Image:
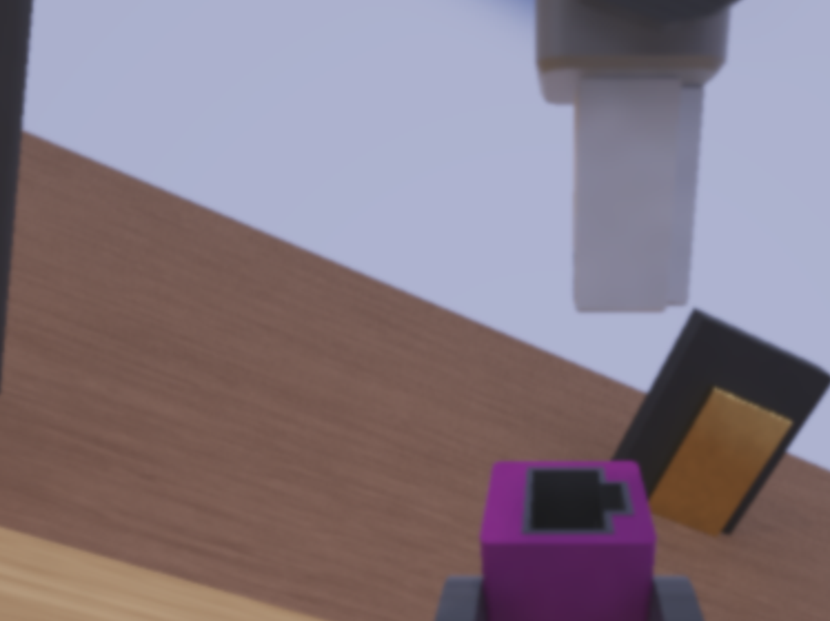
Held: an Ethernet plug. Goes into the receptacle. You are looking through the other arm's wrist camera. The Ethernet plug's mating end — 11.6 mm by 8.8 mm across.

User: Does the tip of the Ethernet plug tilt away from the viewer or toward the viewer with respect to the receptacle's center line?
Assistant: Toward
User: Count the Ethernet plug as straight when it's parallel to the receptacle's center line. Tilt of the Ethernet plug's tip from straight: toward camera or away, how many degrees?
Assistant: Toward, 5°
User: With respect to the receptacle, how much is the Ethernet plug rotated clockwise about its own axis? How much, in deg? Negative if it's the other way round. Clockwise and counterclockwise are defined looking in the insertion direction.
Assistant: 0
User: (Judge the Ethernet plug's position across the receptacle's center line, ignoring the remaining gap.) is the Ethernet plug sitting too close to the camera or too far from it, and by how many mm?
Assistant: too close to the camera, 4 mm
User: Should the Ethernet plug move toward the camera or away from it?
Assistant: away
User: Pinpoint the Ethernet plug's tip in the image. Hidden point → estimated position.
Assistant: [614, 302]
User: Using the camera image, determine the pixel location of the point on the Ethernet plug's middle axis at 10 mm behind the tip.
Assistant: [618, 166]
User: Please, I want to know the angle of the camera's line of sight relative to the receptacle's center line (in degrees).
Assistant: 60
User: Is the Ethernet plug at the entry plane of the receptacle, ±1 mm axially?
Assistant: No
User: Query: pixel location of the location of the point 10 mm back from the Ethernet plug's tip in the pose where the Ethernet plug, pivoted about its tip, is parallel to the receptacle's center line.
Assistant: [620, 166]
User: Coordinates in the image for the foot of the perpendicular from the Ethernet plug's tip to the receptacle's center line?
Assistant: [568, 291]
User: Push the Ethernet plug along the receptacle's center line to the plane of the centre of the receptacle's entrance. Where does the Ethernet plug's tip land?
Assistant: [604, 518]
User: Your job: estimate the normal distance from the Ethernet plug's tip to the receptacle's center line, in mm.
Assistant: 5
